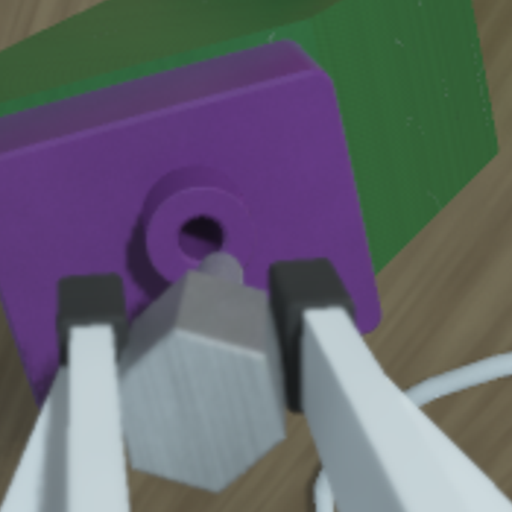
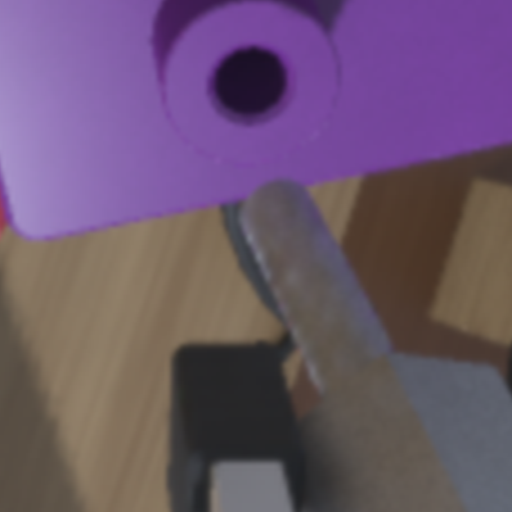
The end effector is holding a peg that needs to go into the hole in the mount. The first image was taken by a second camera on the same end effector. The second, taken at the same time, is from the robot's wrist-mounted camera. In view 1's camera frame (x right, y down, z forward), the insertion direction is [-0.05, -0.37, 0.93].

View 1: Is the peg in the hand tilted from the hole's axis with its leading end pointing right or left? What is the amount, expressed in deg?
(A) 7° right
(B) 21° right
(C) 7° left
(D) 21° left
A
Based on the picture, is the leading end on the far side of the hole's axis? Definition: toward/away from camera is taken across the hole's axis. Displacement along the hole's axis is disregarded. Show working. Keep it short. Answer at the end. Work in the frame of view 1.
View 1: leading end at (220, 273), hole at (201, 240)
View 2: leading end at (273, 205), hole at (251, 84)
Let g be the gap along the axis, d the offset away from view 1's camera, and s the offset to the right in view 1
s ≈ 1.3 mm
In view 1 it looks 5.7 mm out along the axis: 0.36 g + 0.93 d - 0.01 s = 5.7
In view 2 it looks 11.3 mm out along the axis: 0.43 g - 0.9 d - 0.07 s = 11.3
Solving: g = 21.7 mm, d = -2.3 mm
So: No
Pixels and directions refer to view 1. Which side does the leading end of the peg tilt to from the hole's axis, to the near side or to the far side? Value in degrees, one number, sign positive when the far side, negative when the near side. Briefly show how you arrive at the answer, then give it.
Leading end at (220, 273)
50 mm back along its center line: (201, 388)
If it were straight, that would be at (269, 429)
The difference has a component of 55.5 px to the near side
At about 7.47 px/mm, that's 55.5 / 7.47 = 7.4 mm
Its rear end leans asin(7.4 / 50) = 9° that way, so its leading end points to the far side
So: 9
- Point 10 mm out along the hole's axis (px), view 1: (207, 261)
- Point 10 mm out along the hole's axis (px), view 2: (264, 125)
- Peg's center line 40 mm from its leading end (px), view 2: (420, 500)
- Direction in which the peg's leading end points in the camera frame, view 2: [-0.16, -0.49, 0.86]
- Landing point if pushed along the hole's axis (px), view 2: (244, 106)
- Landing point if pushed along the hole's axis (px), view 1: (204, 226)
